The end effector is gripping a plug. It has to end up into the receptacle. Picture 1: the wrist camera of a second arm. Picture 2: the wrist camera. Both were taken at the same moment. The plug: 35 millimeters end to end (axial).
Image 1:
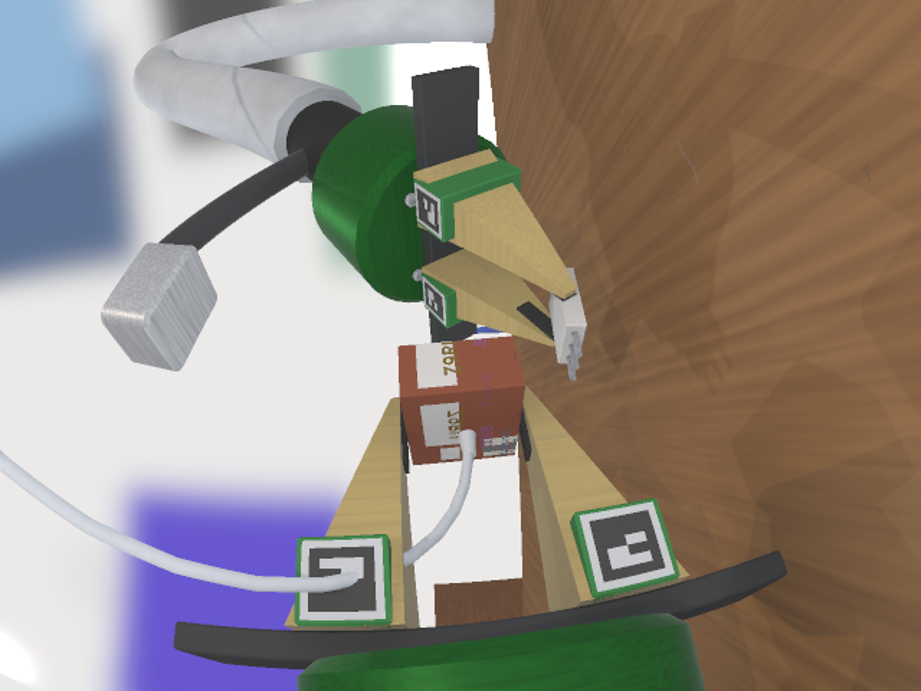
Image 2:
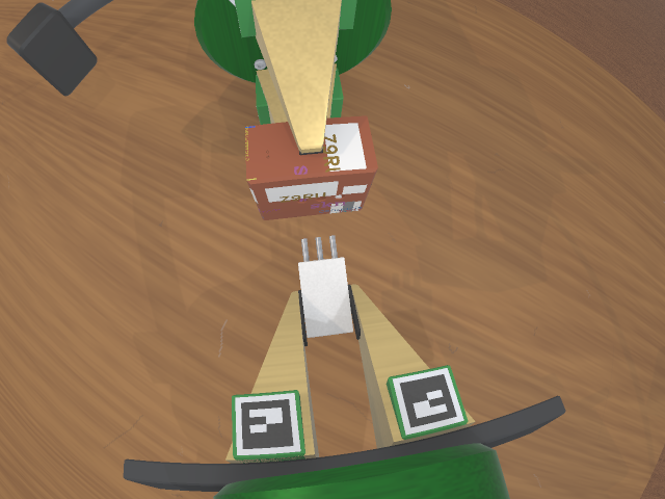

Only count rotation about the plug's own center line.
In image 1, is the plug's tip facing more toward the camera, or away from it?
toward
